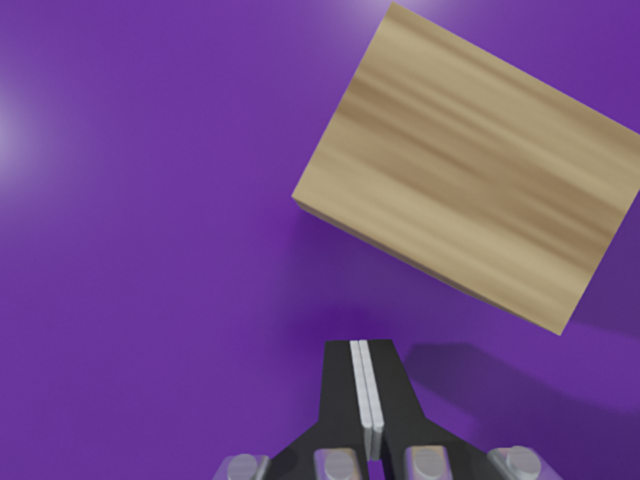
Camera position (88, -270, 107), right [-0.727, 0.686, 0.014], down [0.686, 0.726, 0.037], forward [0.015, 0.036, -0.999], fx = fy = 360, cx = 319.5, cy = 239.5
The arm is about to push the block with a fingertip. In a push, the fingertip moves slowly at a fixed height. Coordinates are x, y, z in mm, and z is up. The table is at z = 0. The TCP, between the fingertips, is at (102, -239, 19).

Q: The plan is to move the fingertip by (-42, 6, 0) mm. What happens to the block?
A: It slides, and turns counterclockwise by about 30° (seen from above).
